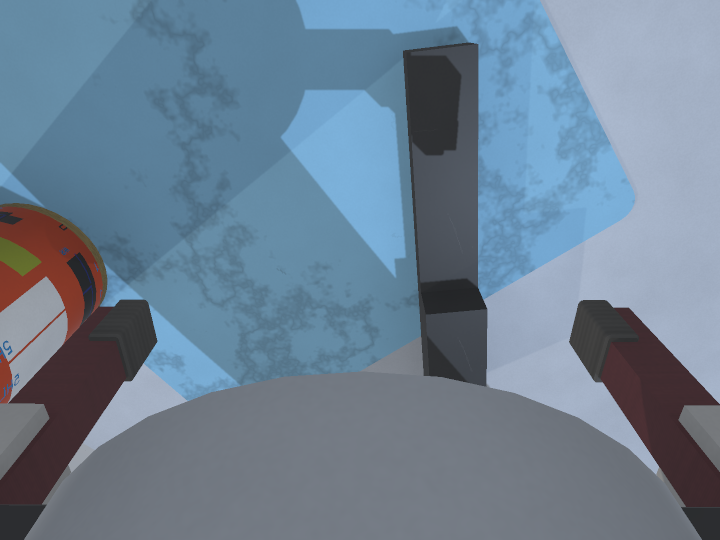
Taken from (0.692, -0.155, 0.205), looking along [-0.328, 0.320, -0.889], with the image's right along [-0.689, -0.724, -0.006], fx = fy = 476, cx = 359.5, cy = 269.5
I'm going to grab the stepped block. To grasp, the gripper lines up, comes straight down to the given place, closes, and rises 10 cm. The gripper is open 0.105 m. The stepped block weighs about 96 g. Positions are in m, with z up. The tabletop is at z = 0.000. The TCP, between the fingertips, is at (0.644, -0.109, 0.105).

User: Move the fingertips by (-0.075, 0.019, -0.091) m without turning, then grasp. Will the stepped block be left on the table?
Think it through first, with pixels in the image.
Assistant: Open fingertips: (332, 334) and (548, 334)
Their height above the table: 0.014 m
Way in: clear.
The fingers overlap it by 0.021 m from their tips.
Width at the pads: 0.026 m
Once gripped, the pads press on it head-on.
Weight: about 96 g
Center of mass: (448, 286), 0.027 m horizontally from the middle of where it's gripped
The pads can hold that.
Answer: No.
